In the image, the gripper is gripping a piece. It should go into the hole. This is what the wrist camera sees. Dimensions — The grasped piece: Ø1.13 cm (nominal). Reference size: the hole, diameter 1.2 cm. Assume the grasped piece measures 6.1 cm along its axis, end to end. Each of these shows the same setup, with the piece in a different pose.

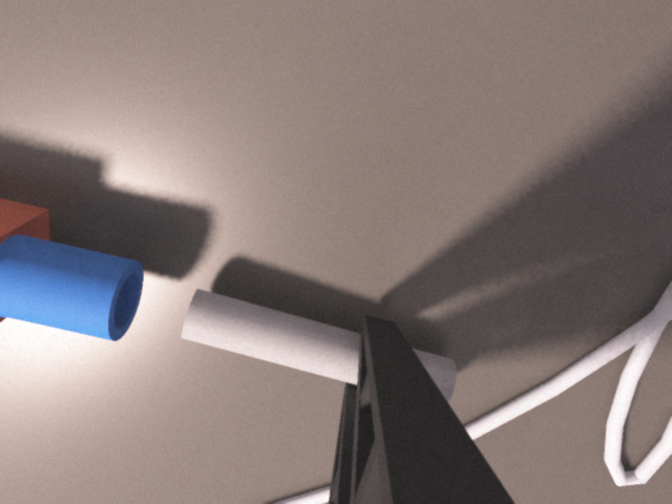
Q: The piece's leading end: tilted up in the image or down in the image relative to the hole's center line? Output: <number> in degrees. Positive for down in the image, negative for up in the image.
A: -3
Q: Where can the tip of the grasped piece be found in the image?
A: [190, 313]
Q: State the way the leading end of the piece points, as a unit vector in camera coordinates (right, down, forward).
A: [-0.95, -0.28, -0.11]

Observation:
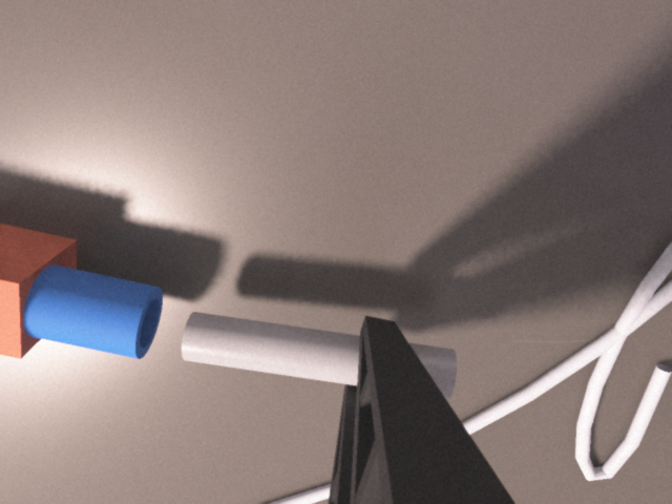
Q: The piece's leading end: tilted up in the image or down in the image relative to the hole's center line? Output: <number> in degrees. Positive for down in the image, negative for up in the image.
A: 3
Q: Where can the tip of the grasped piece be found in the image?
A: [190, 335]
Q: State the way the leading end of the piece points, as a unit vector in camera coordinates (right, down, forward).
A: [-0.99, -0.14, 0.03]

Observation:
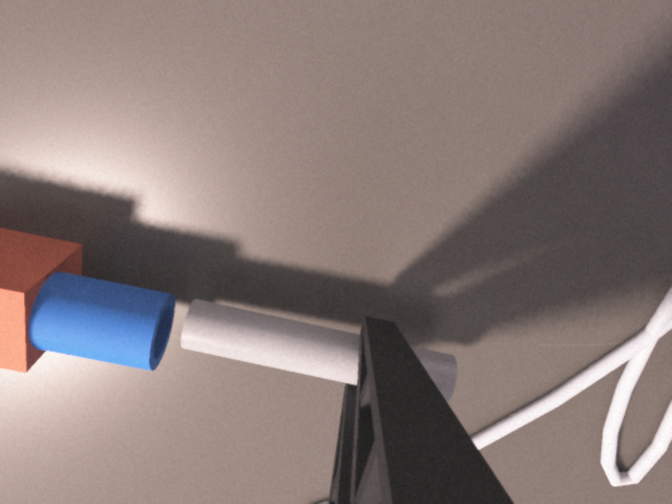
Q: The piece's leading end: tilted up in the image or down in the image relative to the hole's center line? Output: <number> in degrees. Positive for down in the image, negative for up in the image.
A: -1
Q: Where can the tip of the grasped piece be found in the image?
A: [189, 323]
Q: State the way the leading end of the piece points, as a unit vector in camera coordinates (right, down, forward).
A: [-0.97, -0.22, -0.05]

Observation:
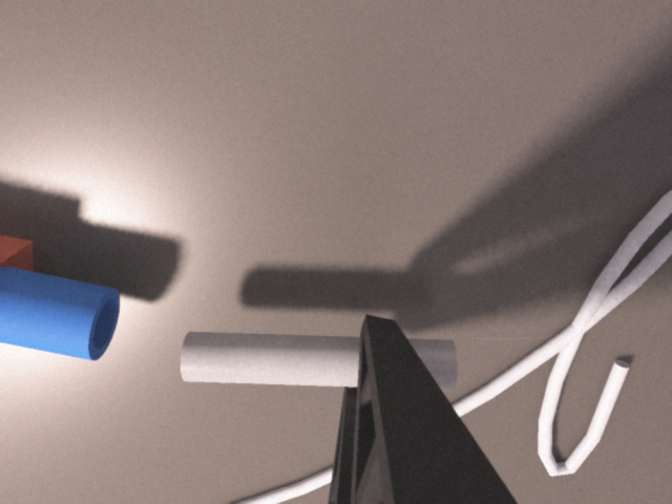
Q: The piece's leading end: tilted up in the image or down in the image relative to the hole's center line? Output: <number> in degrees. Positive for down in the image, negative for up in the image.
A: 9
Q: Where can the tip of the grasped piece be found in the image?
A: [188, 356]
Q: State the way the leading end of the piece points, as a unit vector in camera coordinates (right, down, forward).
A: [-1.00, -0.03, 0.01]

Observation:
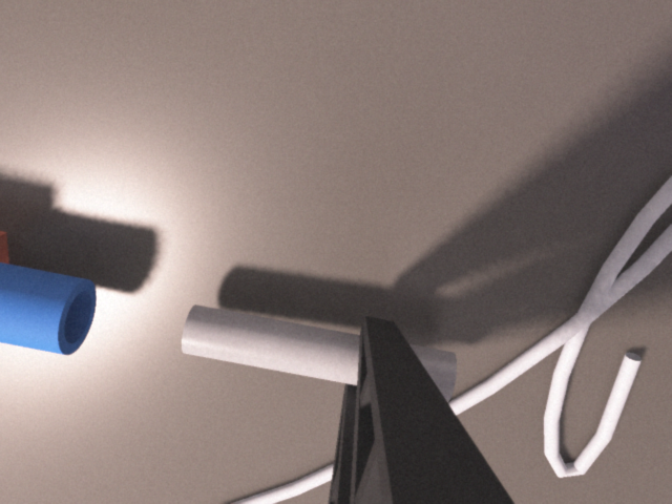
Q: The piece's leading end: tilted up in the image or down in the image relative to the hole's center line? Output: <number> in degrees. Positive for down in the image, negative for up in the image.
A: 0
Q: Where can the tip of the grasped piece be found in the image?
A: [190, 328]
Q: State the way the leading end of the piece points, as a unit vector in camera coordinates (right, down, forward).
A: [-0.98, -0.18, 0.01]
